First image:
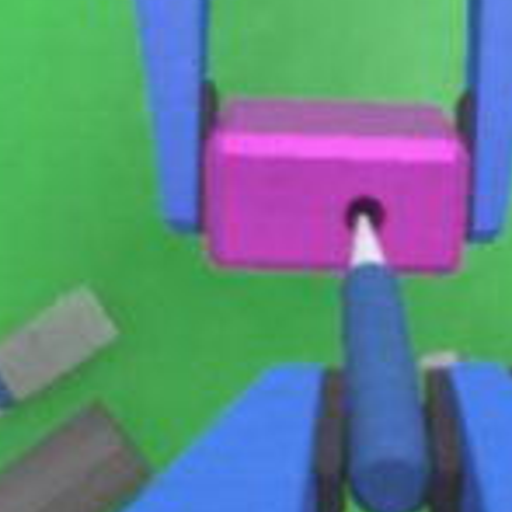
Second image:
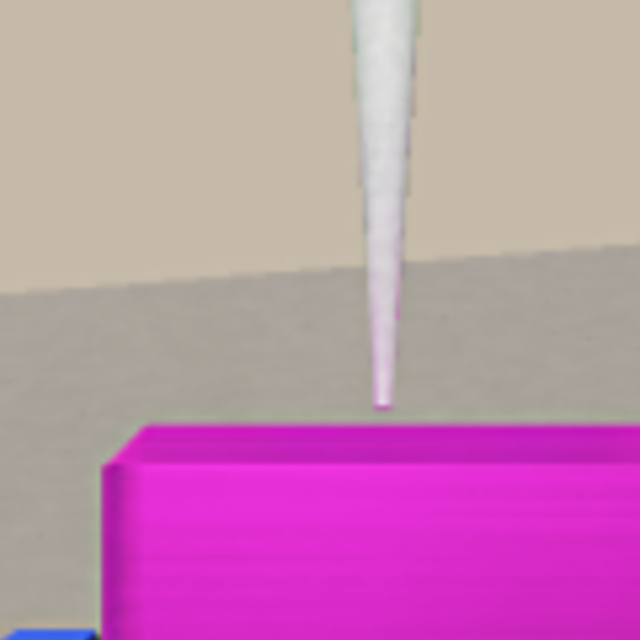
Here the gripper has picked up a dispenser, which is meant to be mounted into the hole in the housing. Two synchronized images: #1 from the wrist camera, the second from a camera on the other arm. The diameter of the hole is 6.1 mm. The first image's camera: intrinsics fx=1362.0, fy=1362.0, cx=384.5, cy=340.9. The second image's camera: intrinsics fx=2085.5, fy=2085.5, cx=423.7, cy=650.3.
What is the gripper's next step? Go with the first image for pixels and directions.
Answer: It's lined up and straight, so slide it straight in.

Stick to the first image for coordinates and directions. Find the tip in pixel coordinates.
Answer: (362, 219)

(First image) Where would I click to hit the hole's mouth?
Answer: (364, 216)

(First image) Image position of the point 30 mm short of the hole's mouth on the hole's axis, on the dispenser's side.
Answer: (372, 276)

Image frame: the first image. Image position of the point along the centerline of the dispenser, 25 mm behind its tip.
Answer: (368, 268)

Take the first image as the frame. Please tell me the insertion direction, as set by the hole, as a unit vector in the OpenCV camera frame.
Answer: [-0.04, -0.33, 0.94]

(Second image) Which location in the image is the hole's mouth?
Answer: (378, 441)

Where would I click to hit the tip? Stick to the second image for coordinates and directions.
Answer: (383, 407)

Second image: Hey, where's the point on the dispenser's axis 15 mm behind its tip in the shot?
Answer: (384, 145)

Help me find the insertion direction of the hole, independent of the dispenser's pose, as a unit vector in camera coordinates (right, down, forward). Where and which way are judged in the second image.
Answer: [0.00, 1.00, 0.00]

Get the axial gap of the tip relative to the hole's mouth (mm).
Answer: 2.0

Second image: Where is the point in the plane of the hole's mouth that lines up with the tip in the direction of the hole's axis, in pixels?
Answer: (383, 441)

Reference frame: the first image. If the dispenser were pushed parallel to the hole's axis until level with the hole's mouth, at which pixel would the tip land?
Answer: (362, 216)

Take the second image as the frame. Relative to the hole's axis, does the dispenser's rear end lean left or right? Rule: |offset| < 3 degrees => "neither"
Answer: neither
